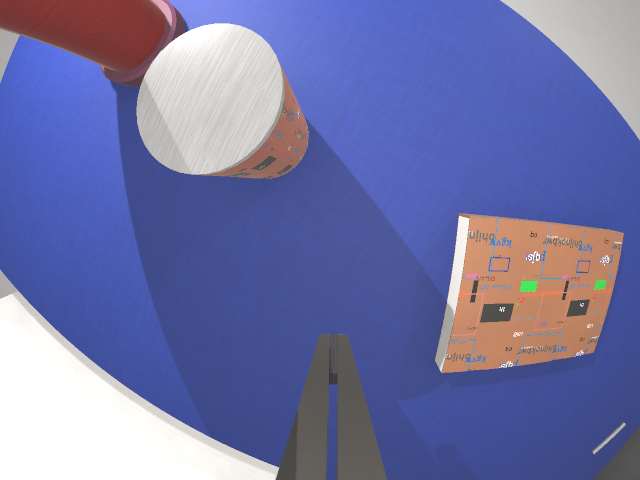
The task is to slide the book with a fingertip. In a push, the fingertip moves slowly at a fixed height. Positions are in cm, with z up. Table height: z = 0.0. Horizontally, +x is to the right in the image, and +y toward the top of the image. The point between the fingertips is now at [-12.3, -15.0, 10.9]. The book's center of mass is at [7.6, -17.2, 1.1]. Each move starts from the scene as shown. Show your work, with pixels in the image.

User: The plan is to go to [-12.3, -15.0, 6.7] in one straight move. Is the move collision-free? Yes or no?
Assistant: Path of the gripper's tip: [333, 339] to [333, 304]
Height above the table: 10.9 cm to 6.7 cm
Nothing is in the way.
Answer: Yes

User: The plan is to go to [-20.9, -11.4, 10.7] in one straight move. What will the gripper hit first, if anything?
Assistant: Path of the gripper's tip: [333, 339] to [159, 260]
Height above the table: 10.9 cm to 10.7 cm
Nothing is in the way.
Answer: Nothing

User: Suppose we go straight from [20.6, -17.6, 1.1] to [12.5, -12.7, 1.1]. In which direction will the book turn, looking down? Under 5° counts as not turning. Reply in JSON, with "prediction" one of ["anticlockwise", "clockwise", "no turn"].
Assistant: Center of mass: [544, 295]
Path: [618, 289] to [585, 247]
Looking along the push, its line passes 6.5 cm right of the center of mass.
Pushing on the right turns it counterclockwise.
Answer: {"prediction": "anticlockwise"}

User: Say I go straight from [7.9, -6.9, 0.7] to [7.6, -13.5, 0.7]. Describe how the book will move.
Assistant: Center of mass: [544, 295]
Path: [556, 183] to [548, 255]
Looking along the push, its line passes 0.2 cm right of the center of mass.
That leaves almost no lever to turn it.
Answer: It slides along with almost no turn.

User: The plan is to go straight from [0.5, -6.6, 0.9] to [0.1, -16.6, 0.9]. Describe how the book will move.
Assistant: Center of mass: [544, 295]
Path: [493, 173] to [478, 292]
Looking along the push, its line passes 7.5 cm right of the center of mass.
Pushing on the right turns it counterclockwise.
Answer: It slides, and turns counterclockwise by about 25° (seen from above).

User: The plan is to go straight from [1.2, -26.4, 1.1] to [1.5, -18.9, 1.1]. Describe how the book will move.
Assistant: Center of mass: [544, 295]
Path: [470, 385] to [489, 317]
Looking along the push, its line passes 6.0 cm left of the center of mass.
Pushing on the left turns it clockwise.
Answer: It slides, and turns clockwise by about 20° (seen from above).
